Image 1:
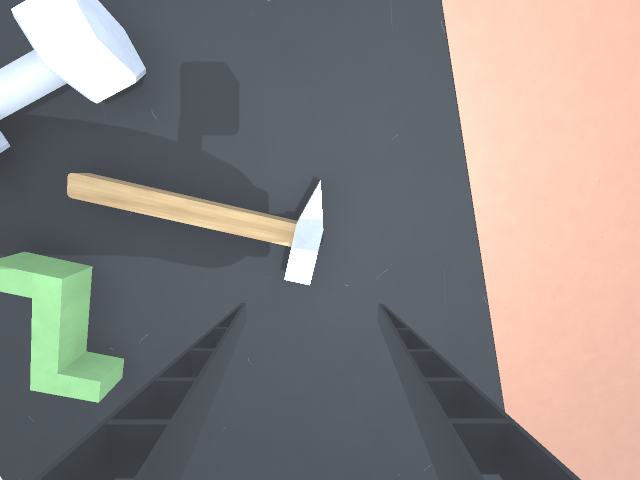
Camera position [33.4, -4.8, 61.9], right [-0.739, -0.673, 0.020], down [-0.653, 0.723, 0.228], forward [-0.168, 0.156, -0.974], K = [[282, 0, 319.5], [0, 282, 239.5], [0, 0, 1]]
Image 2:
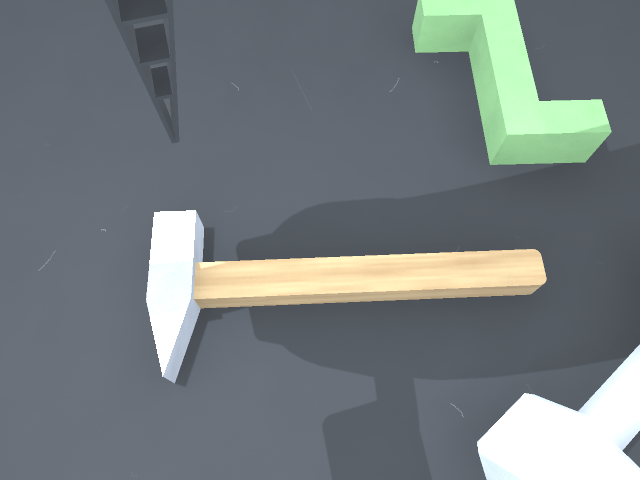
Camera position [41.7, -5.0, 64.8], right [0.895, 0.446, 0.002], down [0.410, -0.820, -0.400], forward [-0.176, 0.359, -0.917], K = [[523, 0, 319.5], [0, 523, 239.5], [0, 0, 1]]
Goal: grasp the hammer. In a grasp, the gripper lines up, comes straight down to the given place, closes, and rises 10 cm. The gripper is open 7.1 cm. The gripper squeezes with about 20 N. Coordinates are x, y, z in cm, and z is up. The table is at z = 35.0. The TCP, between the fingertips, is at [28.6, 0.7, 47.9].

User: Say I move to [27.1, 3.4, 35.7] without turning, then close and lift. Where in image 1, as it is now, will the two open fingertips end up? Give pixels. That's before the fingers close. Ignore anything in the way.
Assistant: [270, 280] and [342, 281]

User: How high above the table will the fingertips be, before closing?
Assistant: 0.7 cm

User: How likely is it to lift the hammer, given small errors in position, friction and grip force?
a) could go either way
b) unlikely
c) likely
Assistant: b
